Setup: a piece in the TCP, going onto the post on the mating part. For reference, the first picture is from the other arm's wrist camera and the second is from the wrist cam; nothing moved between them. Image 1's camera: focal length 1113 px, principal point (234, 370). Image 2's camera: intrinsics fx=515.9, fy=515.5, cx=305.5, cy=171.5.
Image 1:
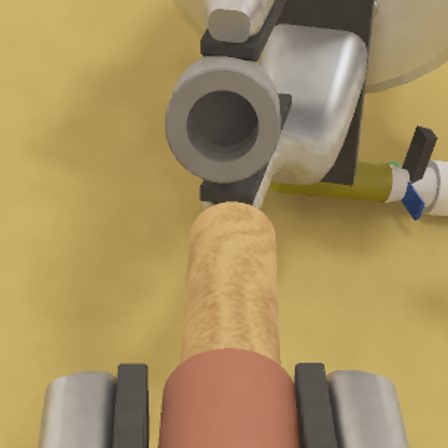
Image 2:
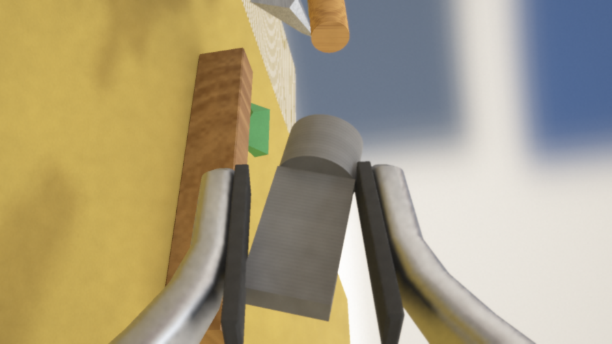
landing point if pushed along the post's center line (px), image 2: (317, 42)
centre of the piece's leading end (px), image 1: (222, 126)
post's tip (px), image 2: (330, 37)

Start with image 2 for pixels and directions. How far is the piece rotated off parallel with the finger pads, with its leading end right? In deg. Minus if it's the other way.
15

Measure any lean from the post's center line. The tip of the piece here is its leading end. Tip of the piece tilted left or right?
Right

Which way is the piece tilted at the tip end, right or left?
Right
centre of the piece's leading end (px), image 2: (326, 140)

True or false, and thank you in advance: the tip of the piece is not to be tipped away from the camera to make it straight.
True

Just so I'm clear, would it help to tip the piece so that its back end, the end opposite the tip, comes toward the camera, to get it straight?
No
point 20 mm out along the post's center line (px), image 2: (337, 99)
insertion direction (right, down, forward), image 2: [-0.04, -0.79, 0.61]
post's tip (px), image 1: (232, 239)
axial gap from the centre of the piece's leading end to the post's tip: 29.6 mm

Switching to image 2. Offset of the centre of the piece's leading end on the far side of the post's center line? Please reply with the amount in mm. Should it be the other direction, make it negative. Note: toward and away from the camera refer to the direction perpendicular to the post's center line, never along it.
1.0
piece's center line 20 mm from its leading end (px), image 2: (304, 226)
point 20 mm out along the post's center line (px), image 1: (234, 143)

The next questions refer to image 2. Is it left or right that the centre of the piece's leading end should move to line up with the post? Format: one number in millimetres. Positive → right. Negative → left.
3.0

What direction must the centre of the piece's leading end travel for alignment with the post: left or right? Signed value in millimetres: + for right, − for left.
3.0
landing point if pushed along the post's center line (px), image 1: (218, 262)
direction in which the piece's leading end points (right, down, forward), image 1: [-0.02, 0.42, -0.91]

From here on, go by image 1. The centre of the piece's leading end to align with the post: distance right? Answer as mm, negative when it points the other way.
1.4

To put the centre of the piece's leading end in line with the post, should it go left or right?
right
